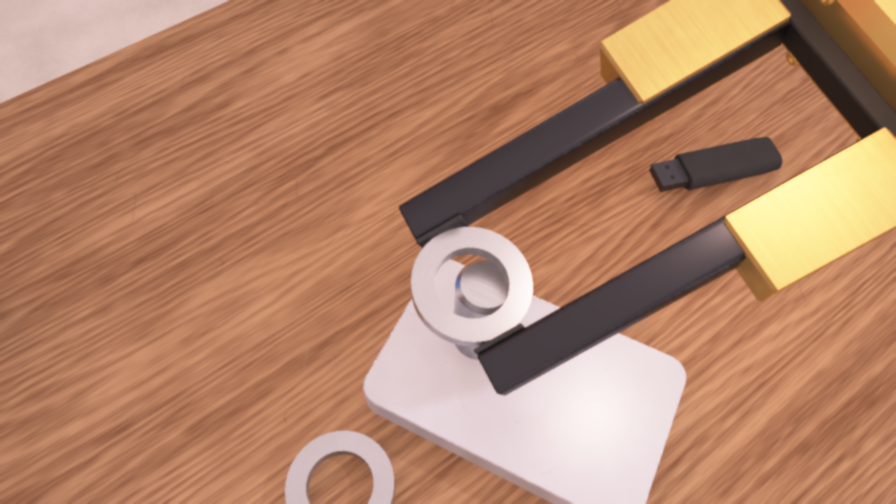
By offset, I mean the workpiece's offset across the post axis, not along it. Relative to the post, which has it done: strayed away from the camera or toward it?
toward

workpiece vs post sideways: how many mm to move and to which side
4.7 mm, right

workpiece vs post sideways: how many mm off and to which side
4.7 mm, left

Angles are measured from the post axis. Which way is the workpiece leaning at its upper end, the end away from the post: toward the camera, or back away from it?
Toward the camera

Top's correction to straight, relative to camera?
7° away from the camera.

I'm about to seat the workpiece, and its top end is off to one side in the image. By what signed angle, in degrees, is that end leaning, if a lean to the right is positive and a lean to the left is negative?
5°
